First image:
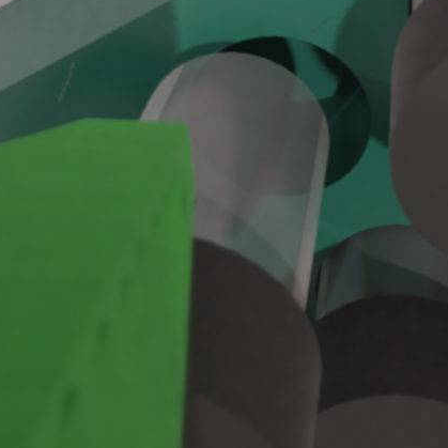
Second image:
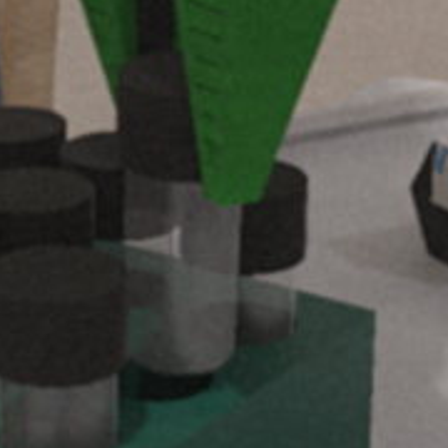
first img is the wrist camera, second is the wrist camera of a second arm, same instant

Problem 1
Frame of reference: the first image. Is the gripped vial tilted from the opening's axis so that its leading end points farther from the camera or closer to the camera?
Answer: Farther

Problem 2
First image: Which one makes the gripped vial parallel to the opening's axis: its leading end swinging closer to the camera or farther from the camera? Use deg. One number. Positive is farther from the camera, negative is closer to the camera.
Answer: -3

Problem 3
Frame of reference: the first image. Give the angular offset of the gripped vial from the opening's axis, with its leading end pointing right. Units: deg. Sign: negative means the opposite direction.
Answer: +1
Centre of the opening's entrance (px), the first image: (279, 120)
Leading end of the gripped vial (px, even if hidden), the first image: (238, 132)
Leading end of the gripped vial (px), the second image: (177, 351)
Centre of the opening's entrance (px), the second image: (155, 375)
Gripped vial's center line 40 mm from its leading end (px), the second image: (186, 108)
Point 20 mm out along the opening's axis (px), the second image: (155, 255)
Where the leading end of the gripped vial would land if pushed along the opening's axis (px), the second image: (177, 373)
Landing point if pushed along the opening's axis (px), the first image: (244, 113)
